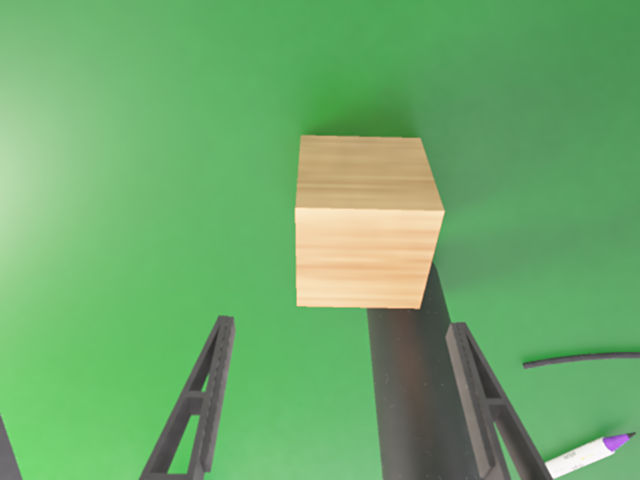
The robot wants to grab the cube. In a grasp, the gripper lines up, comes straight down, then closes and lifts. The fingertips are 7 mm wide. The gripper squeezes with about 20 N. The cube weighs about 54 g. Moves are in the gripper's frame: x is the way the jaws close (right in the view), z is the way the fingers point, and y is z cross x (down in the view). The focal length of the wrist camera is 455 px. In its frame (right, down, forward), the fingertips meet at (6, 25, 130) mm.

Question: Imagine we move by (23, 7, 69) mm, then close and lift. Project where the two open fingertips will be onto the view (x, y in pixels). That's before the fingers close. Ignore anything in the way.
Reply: (316, 202) and (464, 207)

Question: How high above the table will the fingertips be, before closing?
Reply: 3 mm

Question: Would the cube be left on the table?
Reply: Yes.

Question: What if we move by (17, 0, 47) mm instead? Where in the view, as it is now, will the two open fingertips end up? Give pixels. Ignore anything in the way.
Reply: (301, 222) and (468, 227)

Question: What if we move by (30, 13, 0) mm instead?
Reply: (336, 353) and (533, 358)
